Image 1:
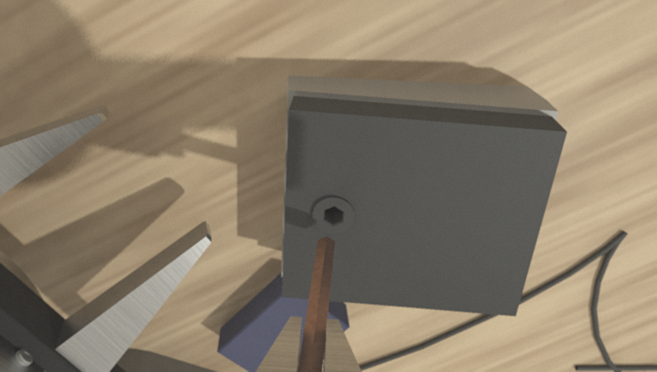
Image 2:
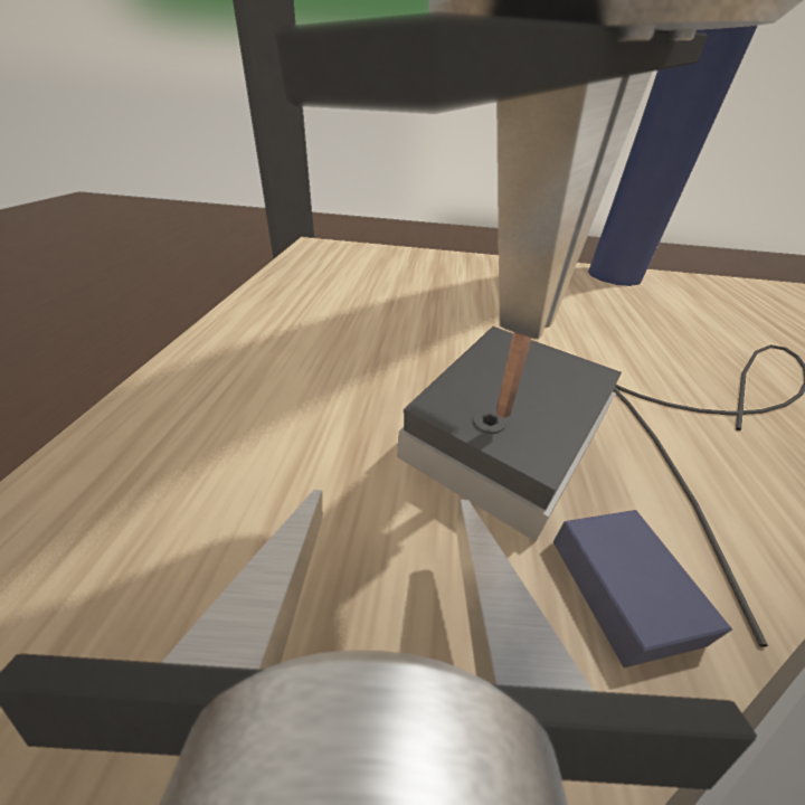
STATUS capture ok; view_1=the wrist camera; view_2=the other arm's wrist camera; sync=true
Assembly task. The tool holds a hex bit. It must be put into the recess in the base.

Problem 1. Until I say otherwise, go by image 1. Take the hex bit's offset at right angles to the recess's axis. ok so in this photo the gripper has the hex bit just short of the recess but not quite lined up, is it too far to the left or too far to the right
too far to the left
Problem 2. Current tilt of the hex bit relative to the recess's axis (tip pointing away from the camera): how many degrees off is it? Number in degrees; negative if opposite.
-1
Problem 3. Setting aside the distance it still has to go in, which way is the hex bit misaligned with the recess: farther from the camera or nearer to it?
Farther
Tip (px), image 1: (326, 243)
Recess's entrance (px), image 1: (333, 216)
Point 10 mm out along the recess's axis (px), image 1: (332, 233)
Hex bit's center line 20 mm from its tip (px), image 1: (320, 287)
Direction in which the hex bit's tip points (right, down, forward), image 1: [0.07, -0.45, 0.89]
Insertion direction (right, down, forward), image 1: [0.04, -0.44, 0.90]
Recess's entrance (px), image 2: (490, 419)
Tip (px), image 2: (503, 412)
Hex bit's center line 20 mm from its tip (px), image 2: (513, 371)
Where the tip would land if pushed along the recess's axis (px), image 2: (499, 427)
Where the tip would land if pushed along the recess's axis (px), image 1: (327, 229)
